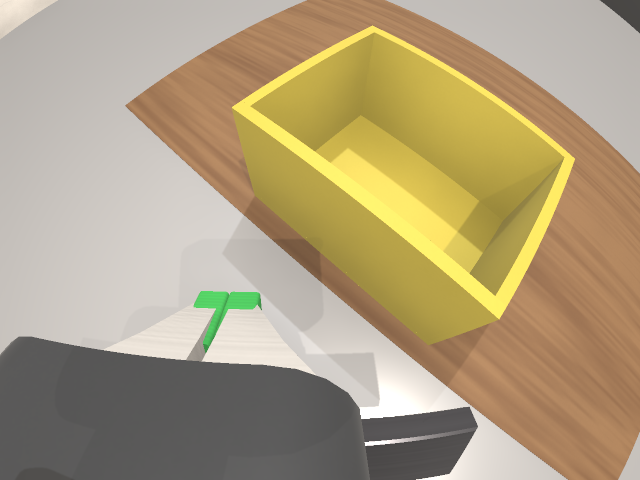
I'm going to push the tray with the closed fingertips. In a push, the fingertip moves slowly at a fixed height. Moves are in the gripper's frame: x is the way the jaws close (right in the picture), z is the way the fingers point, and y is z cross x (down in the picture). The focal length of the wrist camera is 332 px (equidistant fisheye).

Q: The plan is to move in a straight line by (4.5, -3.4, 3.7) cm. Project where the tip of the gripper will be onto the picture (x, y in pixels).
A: (360, 171)

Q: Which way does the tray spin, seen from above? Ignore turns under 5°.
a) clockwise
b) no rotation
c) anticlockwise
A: a
